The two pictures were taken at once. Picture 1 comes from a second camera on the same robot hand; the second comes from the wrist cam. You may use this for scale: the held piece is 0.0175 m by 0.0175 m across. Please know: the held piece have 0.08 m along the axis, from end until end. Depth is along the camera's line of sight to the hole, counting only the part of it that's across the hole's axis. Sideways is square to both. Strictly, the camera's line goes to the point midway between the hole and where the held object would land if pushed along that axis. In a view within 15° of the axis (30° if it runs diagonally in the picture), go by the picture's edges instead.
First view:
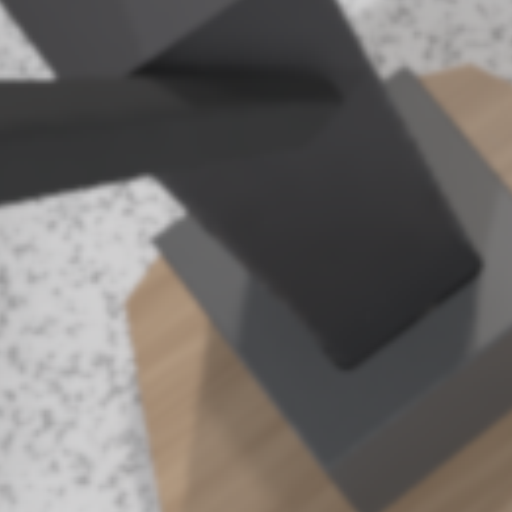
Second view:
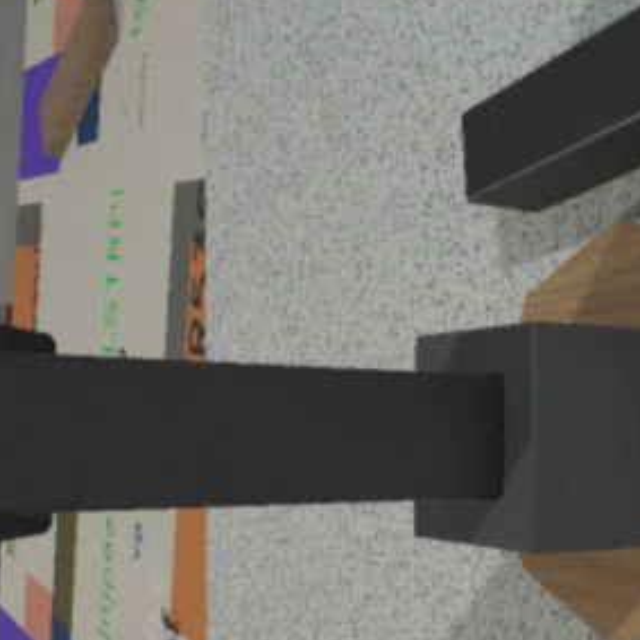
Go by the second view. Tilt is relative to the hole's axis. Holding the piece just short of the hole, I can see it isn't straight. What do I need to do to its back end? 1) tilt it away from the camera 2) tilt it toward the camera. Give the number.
1
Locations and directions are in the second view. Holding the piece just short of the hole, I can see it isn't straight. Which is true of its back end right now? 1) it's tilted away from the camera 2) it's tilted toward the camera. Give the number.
2
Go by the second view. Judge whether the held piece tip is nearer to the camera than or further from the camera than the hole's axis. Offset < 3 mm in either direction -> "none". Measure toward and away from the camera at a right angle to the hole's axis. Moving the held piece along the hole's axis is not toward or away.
none
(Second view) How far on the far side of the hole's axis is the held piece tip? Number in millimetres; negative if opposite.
0
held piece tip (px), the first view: (366, 254)
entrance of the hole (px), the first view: (367, 256)
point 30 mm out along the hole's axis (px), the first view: (320, 155)
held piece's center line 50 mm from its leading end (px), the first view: (241, 88)
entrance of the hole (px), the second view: (468, 436)
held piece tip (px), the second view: (464, 436)
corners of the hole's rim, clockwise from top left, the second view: (436, 377), (504, 372), (503, 501), (435, 495)
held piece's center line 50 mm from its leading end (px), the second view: (133, 433)
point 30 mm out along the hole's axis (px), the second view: (279, 434)
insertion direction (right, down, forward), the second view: [0.82, 0.03, 0.57]
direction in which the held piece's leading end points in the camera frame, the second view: [0.78, 0.02, 0.62]
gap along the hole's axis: 1 mm
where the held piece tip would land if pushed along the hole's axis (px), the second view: (468, 436)
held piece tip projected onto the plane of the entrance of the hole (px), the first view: (368, 256)
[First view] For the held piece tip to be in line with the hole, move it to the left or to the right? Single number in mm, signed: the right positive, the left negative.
0
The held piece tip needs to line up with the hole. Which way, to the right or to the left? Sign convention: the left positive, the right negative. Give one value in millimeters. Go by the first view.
0
